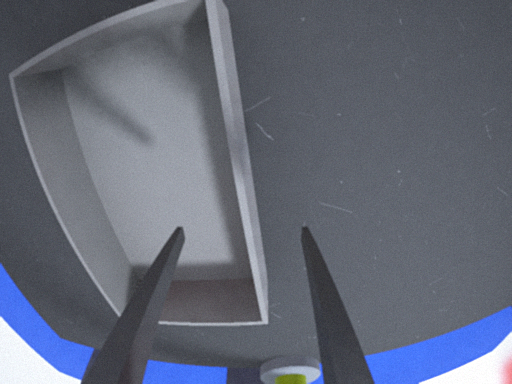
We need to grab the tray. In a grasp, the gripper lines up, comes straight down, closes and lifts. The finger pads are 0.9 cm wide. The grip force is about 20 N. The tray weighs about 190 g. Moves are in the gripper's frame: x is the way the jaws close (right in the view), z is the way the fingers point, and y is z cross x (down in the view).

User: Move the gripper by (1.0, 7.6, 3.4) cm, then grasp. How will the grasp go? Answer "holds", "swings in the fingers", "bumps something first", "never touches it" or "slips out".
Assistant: holds

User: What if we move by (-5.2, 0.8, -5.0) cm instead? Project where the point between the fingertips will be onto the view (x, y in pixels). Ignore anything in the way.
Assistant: (113, 316)

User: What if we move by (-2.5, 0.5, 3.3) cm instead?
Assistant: (205, 207)

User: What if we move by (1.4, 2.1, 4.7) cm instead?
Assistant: (267, 216)

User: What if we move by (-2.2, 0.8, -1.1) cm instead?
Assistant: (196, 258)
